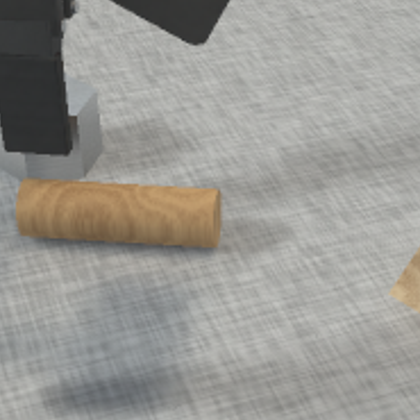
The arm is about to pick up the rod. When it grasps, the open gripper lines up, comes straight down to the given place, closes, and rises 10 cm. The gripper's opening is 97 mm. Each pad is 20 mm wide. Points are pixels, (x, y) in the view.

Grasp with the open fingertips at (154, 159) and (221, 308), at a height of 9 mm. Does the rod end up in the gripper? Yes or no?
Yes
